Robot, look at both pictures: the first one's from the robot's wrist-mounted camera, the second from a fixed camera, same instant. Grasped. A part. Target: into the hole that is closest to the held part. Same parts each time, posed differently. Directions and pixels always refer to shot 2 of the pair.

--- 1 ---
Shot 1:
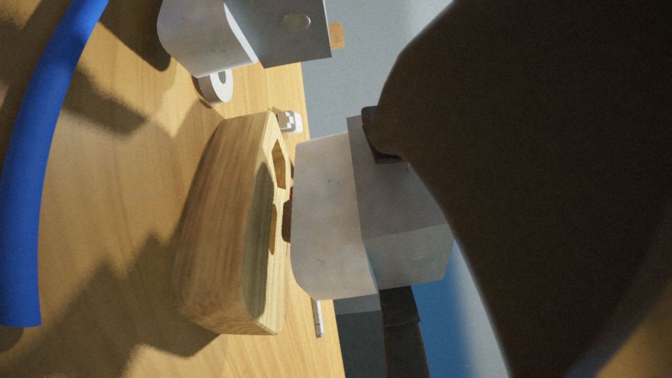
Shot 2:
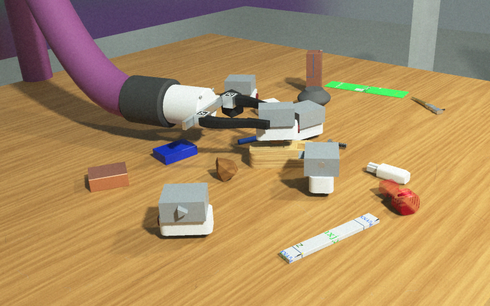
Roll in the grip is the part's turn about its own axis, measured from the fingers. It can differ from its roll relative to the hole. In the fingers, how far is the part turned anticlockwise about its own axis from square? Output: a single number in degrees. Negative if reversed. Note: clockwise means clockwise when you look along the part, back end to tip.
24.9
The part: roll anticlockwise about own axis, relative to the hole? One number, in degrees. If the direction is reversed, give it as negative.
0.9
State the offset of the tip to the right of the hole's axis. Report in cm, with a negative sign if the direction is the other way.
0.08
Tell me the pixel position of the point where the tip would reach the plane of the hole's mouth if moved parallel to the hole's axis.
[277, 146]

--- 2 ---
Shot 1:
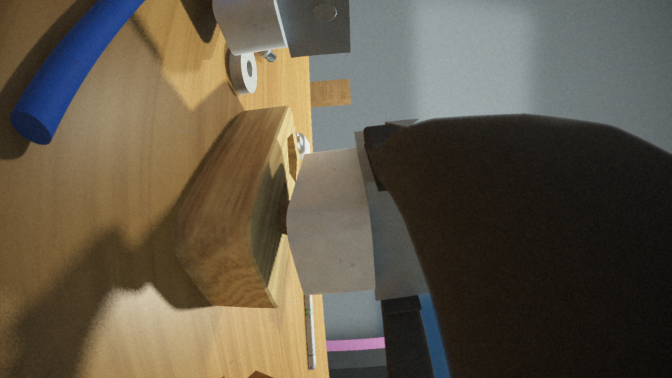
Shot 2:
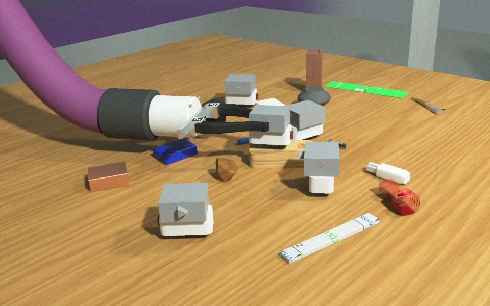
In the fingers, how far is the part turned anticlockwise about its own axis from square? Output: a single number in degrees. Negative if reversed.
0.0
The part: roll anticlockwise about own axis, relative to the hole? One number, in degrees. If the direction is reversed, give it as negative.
-11.9
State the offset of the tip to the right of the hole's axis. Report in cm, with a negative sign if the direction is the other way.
-0.81
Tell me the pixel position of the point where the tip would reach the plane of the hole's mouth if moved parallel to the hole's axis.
[270, 147]
